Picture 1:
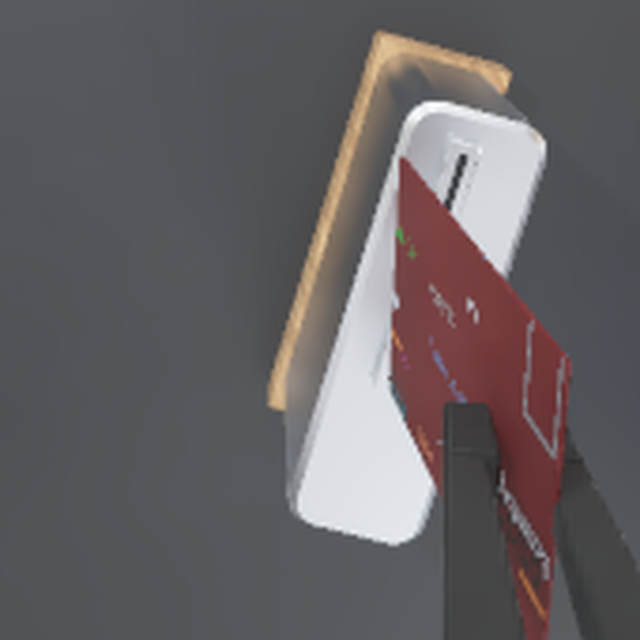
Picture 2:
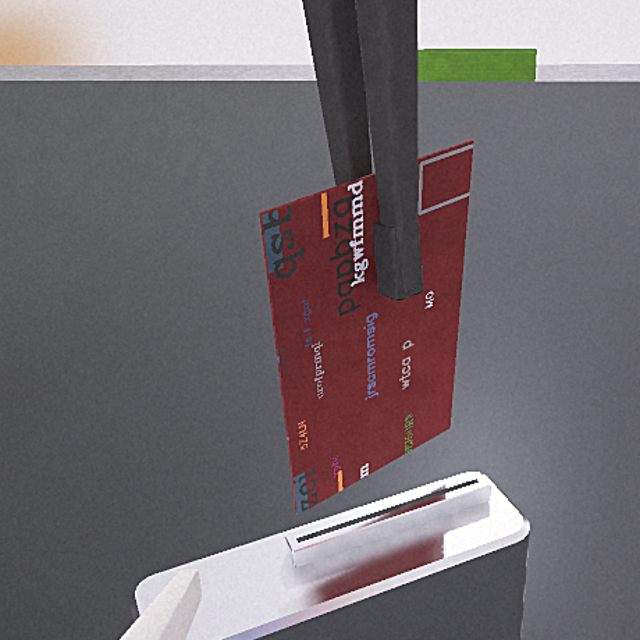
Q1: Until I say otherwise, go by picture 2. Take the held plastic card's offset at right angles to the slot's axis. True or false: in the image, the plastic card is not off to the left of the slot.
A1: False
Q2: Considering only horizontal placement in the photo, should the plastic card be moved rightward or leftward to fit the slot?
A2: It should be moved rightward.
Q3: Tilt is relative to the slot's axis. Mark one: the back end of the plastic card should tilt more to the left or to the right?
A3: left
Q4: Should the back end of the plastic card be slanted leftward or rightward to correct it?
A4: It should be slanted leftward.
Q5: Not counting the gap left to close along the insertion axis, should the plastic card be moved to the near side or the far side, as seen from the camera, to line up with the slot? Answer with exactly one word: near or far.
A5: near
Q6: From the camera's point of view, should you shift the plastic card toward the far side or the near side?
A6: The near side
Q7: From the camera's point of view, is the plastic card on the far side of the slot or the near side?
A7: The far side
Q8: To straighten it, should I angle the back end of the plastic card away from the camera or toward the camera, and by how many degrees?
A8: Away from the camera, 8 degrees
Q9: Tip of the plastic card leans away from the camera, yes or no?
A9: Yes
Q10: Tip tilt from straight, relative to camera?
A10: 8° away from the camera.
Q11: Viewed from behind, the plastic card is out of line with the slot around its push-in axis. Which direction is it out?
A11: Counterclockwise
